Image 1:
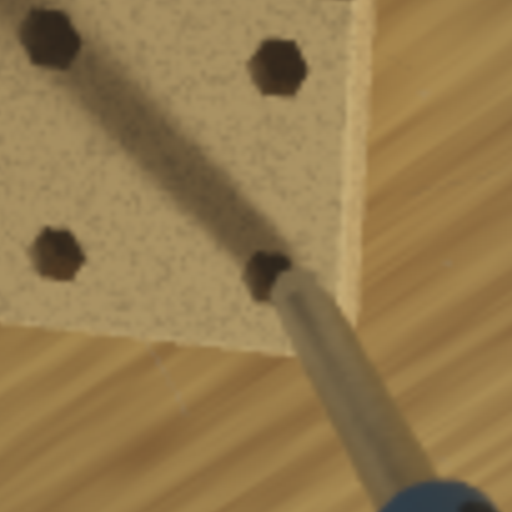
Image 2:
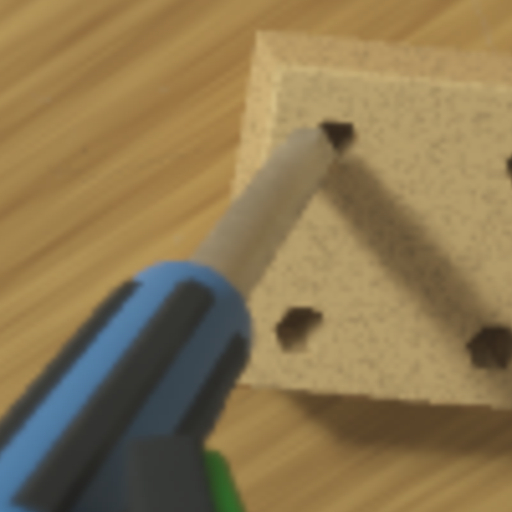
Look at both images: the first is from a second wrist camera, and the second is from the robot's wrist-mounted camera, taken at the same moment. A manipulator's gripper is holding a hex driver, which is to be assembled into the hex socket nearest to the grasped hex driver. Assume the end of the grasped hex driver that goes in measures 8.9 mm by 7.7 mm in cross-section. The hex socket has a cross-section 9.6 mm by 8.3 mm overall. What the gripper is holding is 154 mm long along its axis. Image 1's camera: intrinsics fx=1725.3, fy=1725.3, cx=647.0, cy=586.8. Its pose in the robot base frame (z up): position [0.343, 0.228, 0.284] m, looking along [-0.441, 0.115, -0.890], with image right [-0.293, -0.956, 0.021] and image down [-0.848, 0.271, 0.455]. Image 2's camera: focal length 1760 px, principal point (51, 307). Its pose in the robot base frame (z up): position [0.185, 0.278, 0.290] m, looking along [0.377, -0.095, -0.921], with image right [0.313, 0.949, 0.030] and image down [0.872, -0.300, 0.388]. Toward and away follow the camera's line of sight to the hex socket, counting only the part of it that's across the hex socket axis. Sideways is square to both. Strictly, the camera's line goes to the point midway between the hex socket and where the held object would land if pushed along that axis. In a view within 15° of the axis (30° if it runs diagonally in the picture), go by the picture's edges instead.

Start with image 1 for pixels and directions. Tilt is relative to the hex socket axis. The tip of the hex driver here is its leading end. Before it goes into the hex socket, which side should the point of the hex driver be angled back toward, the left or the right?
It should be angled back toward the right.
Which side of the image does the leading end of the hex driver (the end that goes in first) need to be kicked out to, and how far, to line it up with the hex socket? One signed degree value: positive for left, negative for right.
-18°
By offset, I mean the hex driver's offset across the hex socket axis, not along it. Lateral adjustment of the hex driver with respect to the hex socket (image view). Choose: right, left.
Left
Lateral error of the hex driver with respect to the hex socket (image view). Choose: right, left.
Right
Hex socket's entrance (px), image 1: (270, 279)
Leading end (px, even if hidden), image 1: (297, 292)
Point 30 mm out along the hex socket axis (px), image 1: (233, 342)
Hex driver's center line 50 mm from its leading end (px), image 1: (369, 423)
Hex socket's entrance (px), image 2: (333, 146)
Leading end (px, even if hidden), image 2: (308, 151)
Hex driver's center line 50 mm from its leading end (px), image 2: (244, 243)
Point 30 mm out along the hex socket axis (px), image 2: (371, 210)
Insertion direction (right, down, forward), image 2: [-0.03, -0.39, 0.92]
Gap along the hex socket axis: 0.44 cm
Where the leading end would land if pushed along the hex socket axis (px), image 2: (304, 143)
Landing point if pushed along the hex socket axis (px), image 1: (302, 283)
